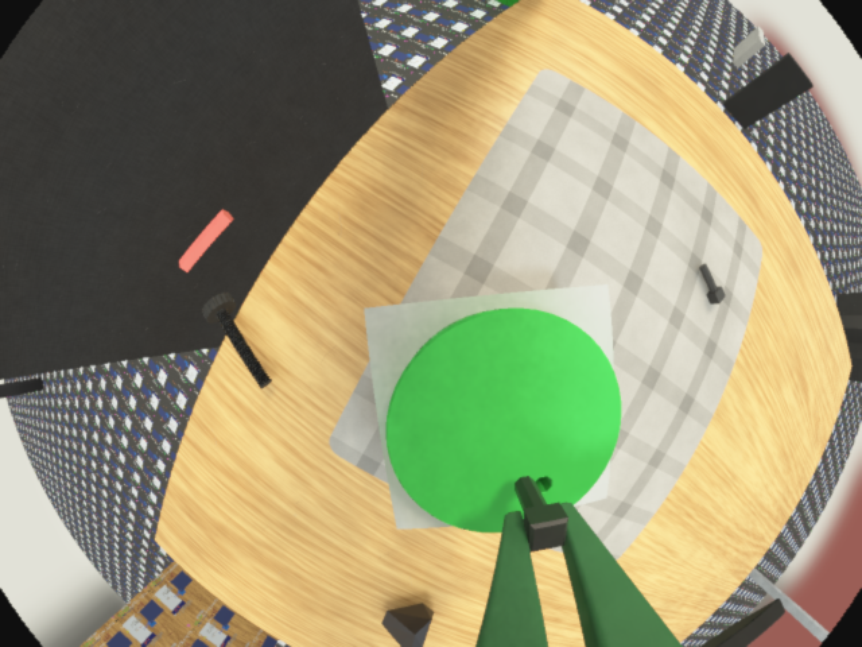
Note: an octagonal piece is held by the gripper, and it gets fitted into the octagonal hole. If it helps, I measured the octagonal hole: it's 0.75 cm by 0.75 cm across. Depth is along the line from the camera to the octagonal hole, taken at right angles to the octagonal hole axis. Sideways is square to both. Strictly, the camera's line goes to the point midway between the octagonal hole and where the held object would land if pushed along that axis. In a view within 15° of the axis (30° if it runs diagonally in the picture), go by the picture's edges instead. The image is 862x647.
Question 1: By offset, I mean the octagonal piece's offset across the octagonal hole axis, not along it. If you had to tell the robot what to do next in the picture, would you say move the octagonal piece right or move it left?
I'd say move it right.
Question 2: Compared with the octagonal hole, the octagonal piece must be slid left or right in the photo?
Right
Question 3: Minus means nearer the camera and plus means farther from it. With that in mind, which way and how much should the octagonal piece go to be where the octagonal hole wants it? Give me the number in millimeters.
+10.3 mm
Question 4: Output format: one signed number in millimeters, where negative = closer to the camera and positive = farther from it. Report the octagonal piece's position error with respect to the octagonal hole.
-10.3
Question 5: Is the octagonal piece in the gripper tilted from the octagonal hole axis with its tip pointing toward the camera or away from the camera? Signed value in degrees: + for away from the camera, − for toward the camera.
0
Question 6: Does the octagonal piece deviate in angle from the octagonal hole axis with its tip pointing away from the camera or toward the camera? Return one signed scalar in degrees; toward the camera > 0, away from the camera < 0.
0
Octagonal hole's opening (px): (543, 485)
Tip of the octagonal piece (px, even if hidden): (523, 484)
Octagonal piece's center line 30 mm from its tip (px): (547, 534)
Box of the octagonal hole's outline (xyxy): [534, 476, 552, 493]
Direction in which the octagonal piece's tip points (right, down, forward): [0.04, -0.02, 1.00]
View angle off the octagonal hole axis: 36°
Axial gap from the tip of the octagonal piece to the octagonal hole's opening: 0.0078 m
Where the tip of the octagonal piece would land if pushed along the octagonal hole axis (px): (519, 474)
